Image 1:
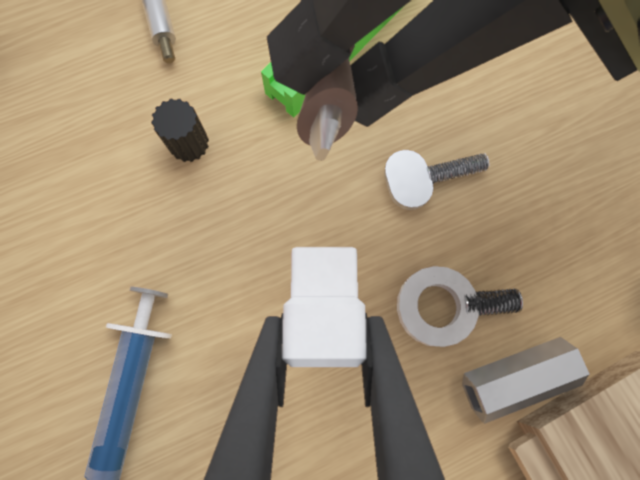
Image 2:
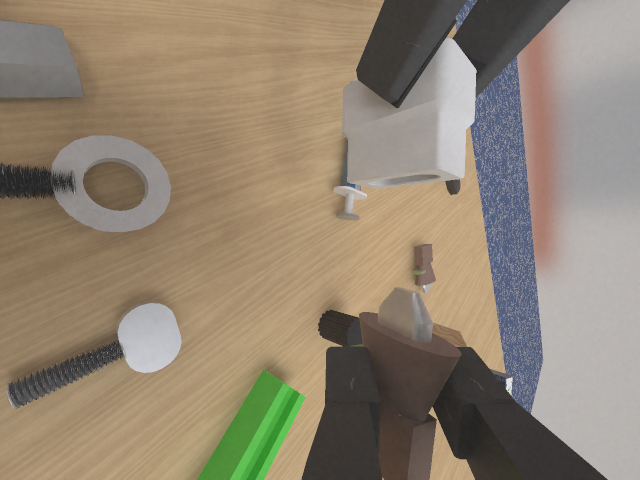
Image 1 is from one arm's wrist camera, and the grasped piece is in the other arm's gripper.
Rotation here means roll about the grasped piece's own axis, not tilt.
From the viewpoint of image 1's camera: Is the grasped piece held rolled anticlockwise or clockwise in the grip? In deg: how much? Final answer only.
Anticlockwise, 31°
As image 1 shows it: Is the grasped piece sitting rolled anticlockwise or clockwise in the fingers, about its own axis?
Anticlockwise
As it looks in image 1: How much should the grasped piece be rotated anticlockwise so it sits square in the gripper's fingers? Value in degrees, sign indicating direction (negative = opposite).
-31
